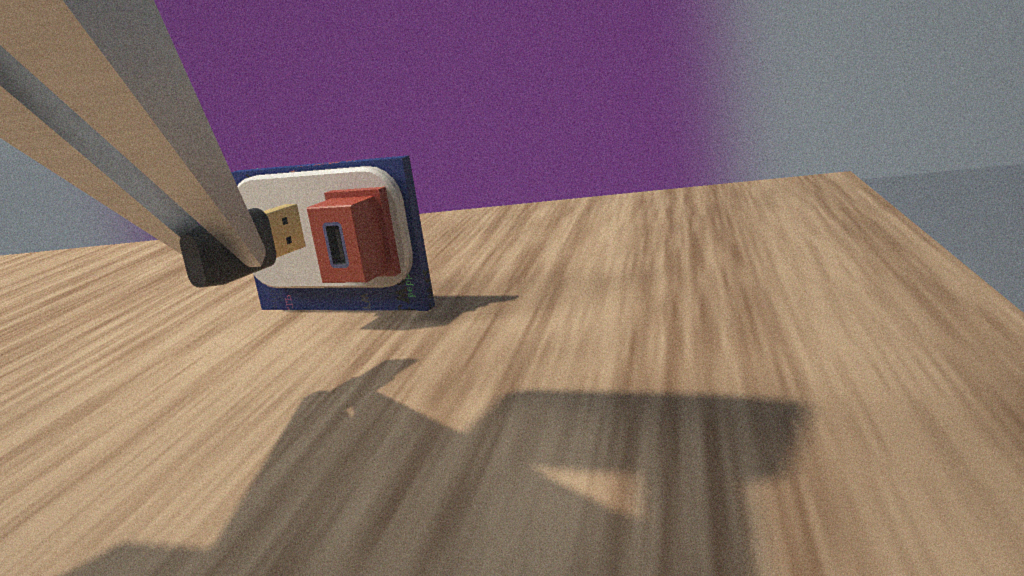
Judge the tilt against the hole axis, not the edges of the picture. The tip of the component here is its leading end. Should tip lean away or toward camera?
away

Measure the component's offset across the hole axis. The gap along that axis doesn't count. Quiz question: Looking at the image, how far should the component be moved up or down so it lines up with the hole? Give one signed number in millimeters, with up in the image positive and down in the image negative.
-10 mm

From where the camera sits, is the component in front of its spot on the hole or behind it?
in front
